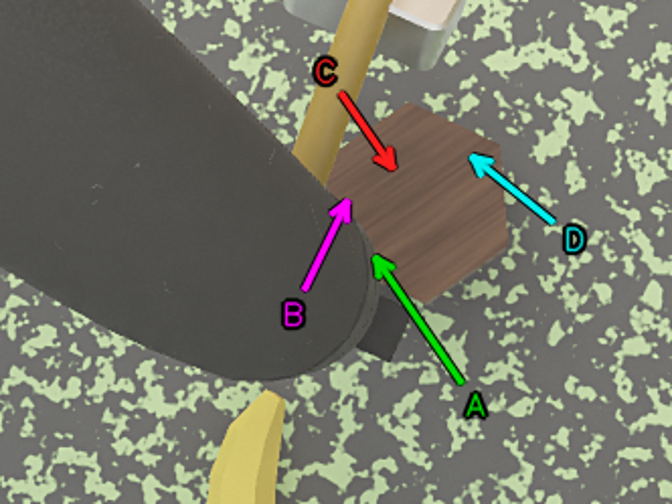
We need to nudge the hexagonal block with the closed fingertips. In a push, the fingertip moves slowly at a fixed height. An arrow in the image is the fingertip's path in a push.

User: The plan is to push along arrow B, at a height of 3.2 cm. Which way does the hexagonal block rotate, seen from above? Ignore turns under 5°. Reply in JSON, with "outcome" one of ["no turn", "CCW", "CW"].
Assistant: {"outcome": "CW"}
